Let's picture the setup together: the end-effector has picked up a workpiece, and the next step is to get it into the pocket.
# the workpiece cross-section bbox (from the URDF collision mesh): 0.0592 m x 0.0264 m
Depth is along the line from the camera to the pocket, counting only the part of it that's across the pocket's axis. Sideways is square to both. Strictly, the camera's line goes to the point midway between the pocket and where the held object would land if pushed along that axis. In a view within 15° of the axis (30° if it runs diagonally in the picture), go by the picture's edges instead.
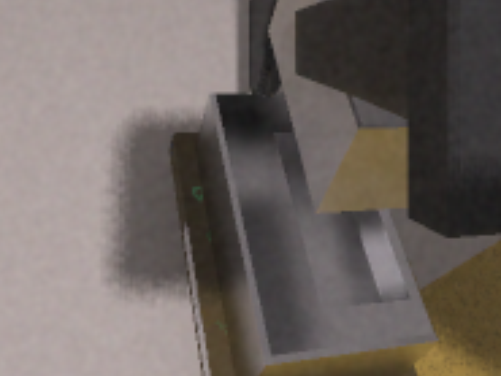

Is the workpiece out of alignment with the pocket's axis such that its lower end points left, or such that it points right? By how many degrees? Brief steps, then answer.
Lower end at (335, 112)
10 mm back along its center line: (346, 89)
If it were straight, that would be at (347, 88)
The difference has a component of 0.5 px left
At about 3.93 px/mm, that's 0.5 / 3.93 = 0.1 mm
Its tail end leans asin(0.1 / 10) = 1° that way, so its lower end points right
Final answer: right, 1 degree
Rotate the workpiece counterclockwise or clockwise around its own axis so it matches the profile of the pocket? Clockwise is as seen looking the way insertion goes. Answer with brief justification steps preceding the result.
Across its lower end, its midline runs from (291, 113) to (378, 111)
Matched to the pocket, that would run from (291, 114) to (378, 110)
So it's rolled about 2° clockwise
Final answer: counterclockwise
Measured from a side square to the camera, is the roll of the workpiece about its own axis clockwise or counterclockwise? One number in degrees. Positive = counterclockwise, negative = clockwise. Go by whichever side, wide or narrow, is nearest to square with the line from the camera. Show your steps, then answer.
Across its lower end, its midline runs from (291, 113) to (378, 111)
Square to the camera, that would run from (293, 92) to (379, 132)
So it's rolled about 34° counterclockwise
Final answer: +34
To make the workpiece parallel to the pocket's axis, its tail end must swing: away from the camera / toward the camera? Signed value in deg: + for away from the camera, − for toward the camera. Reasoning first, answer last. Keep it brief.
If it were straight, the workpiece would be seen about 43° from end-on
It's seen about 42° from end-on
Its tail end leans 43 - 42 = 1° toward the camera, so its lower end points away from the camera
Final answer: +1
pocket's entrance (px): (337, 209)
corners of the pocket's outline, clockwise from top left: (273, 133), (349, 130), (410, 299), (321, 309)
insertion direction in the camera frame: [-0.21, 0.69, 0.70]
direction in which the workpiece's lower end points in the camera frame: [-0.19, 0.68, 0.71]
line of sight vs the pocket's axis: 36 degrees
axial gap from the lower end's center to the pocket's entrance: 43.3 mm
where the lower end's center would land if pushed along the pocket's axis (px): (294, 198)
